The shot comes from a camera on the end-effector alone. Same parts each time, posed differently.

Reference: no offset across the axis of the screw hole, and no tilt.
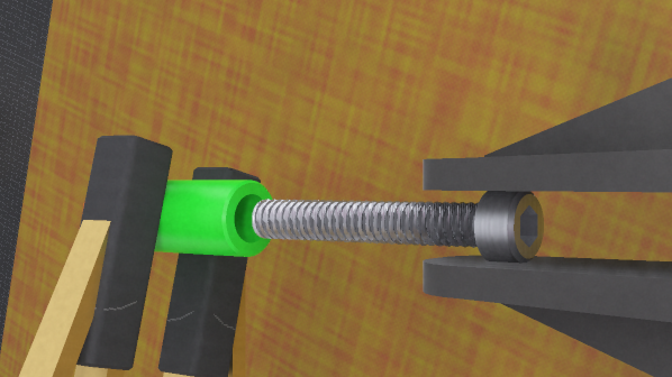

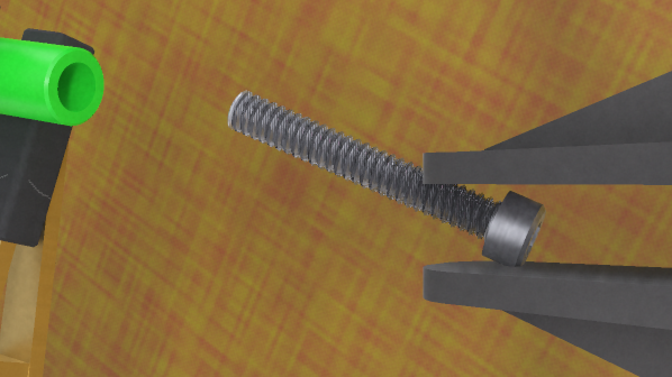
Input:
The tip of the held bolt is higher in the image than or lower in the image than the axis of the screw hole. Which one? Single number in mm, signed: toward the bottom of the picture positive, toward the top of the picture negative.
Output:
-0.4
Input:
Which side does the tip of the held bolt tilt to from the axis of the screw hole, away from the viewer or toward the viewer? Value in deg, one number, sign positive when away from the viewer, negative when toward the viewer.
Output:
-13
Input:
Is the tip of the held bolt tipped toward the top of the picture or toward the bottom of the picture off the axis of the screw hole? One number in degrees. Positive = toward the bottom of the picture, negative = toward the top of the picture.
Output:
-14
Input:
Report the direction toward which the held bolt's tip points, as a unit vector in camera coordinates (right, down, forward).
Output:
[-0.90, -0.39, 0.18]

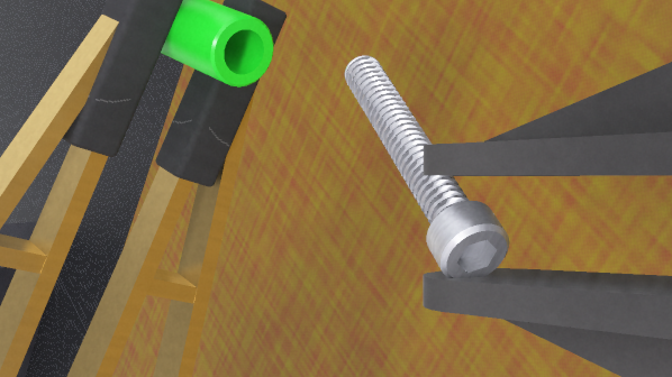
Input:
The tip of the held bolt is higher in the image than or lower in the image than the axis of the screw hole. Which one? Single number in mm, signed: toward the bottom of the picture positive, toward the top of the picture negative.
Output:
-4.2
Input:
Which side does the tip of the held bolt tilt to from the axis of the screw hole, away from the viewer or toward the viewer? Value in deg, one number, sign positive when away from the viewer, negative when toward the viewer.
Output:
10
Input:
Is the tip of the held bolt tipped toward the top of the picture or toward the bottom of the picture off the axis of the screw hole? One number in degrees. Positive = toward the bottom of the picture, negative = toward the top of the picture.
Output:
-21
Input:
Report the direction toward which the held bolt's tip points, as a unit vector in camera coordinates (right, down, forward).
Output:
[-0.38, -0.59, 0.71]

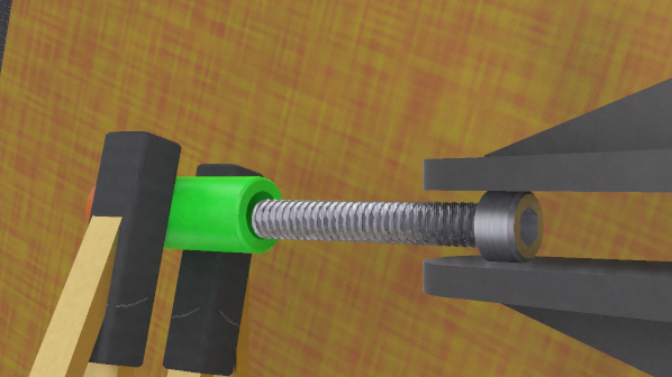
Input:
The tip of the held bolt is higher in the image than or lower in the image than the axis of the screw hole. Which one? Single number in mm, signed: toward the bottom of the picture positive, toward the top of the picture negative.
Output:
0.5
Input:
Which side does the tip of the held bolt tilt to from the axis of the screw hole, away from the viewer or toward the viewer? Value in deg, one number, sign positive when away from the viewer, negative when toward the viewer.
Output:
3
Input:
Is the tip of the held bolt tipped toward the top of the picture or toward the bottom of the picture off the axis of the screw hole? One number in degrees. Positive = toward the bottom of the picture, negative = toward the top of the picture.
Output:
0
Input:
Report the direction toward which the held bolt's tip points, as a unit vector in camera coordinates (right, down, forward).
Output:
[-0.85, 0.00, 0.53]

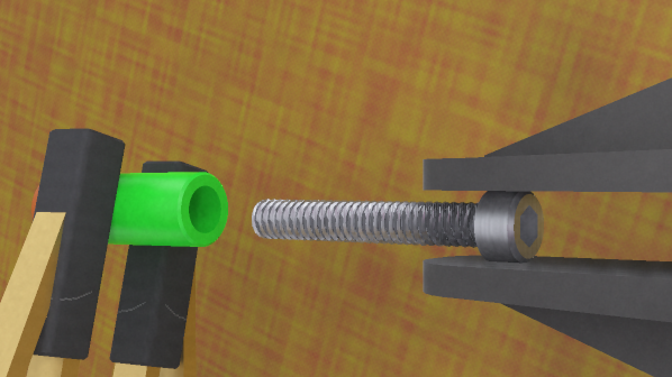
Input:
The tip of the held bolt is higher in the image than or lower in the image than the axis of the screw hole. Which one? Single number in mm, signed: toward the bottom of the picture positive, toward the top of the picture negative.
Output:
1.3
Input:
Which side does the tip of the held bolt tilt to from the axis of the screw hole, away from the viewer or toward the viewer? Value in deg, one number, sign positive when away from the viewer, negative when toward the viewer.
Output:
5
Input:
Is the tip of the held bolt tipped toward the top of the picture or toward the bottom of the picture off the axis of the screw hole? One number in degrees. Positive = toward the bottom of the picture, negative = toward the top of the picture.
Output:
-1
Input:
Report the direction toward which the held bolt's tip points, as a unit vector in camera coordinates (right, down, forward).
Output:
[-0.85, 0.00, 0.53]

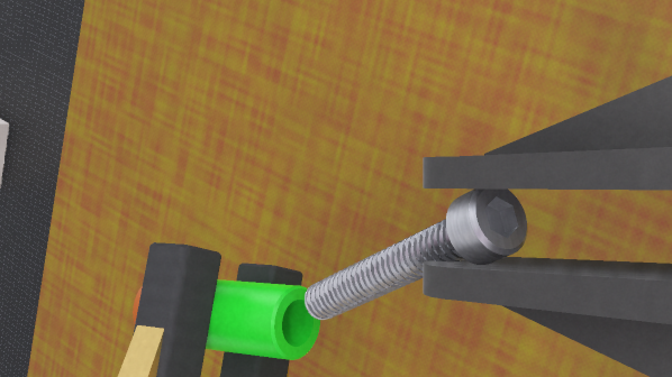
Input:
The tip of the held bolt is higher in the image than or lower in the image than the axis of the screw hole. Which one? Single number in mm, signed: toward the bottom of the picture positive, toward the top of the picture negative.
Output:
-3.5
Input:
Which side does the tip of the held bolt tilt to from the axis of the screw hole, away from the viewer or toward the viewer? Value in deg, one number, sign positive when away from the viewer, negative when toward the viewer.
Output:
21
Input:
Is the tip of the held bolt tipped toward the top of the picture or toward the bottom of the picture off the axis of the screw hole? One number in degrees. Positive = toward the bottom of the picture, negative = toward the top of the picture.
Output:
16
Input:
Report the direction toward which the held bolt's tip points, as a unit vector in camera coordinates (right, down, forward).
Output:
[-0.60, 0.32, 0.73]

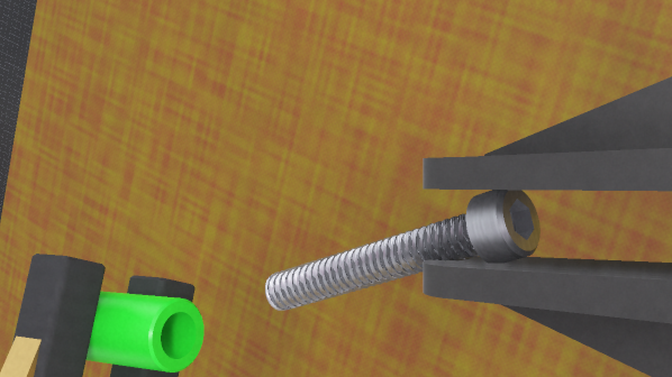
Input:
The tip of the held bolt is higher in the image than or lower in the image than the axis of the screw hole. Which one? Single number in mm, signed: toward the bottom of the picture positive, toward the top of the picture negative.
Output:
-7.9
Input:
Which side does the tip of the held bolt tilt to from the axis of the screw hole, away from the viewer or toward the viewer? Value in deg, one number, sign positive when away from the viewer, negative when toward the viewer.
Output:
7
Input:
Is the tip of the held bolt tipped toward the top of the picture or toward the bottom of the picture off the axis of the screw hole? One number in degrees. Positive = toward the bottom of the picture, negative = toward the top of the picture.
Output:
15
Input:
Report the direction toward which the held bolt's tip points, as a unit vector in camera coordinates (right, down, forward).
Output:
[-0.78, 0.27, 0.57]
